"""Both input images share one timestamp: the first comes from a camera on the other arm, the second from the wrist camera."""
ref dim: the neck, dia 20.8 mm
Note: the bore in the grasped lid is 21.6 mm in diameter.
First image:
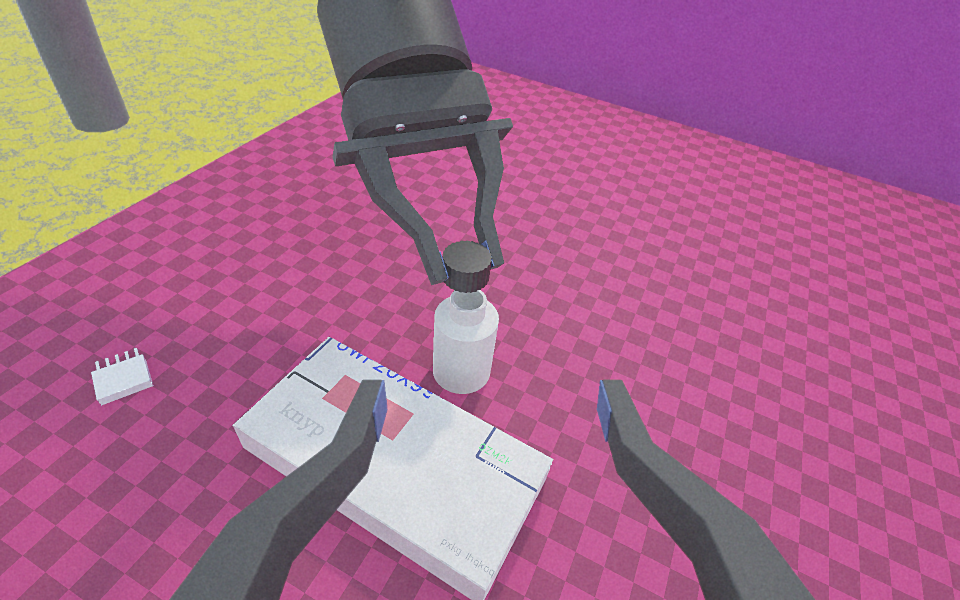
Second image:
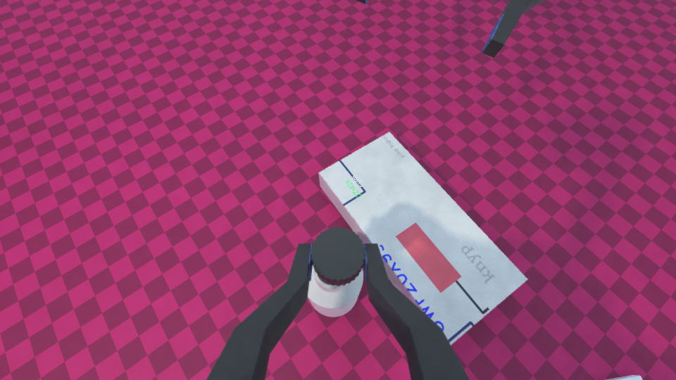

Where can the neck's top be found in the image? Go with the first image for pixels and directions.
[468, 298]

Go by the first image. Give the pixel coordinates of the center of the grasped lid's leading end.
[465, 276]

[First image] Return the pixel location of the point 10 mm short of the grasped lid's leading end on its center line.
[466, 262]

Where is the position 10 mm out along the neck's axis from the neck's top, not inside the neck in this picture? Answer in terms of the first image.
[469, 286]

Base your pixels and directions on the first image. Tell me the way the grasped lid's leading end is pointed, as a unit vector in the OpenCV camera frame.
[-0.10, 0.71, 0.70]

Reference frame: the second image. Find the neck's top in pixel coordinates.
[331, 269]

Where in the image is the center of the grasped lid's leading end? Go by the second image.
[337, 260]

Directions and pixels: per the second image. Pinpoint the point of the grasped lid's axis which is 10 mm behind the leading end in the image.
[337, 254]

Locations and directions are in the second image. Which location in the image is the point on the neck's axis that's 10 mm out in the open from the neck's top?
[331, 265]

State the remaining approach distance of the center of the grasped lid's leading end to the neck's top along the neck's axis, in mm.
18.9 mm

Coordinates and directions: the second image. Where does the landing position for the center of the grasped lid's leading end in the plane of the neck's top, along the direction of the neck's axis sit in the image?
[337, 268]

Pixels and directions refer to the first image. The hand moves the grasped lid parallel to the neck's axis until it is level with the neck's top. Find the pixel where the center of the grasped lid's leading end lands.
[463, 300]

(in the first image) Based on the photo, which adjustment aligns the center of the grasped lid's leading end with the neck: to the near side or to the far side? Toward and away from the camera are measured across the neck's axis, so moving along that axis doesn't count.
far side
